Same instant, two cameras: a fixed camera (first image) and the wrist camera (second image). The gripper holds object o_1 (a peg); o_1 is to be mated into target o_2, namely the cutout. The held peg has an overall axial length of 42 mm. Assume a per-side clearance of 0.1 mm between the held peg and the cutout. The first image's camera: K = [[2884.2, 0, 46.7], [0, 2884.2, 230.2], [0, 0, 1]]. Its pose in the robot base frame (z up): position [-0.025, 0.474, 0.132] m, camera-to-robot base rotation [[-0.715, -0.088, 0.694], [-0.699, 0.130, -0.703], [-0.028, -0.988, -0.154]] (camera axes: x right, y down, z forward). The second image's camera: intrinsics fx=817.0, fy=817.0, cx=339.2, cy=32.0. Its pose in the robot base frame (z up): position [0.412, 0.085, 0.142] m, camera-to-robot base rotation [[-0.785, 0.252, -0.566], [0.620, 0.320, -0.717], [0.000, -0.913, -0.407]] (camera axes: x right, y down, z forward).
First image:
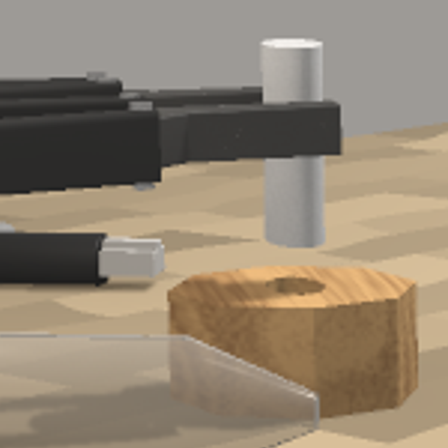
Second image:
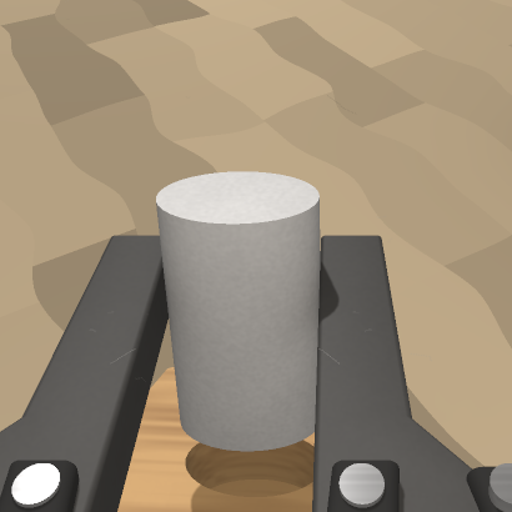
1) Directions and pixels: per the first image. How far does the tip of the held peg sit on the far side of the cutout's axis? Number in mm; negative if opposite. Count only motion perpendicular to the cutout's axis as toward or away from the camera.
0
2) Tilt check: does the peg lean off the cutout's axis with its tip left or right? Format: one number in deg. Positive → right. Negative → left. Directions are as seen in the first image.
0
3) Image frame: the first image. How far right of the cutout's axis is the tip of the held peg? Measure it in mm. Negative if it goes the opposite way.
0
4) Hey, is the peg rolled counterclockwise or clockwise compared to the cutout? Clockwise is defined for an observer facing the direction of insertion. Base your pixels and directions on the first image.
Counterclockwise
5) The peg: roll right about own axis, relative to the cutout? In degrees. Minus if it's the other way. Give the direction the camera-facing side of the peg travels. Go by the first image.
3
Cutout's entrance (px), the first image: [295, 285]
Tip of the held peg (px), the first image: [294, 239]
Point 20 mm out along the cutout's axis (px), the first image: [293, 193]
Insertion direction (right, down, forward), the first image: [0.03, 0.99, 0.15]
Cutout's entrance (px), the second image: [254, 461]
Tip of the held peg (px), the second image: [251, 417]
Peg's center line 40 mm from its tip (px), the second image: [238, 209]
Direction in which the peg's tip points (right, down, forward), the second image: [0.00, 0.91, 0.41]
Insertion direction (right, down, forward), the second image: [0.00, 0.91, 0.41]
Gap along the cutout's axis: 10 mm
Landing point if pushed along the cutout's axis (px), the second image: [254, 461]
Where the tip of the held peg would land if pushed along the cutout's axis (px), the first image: [295, 285]
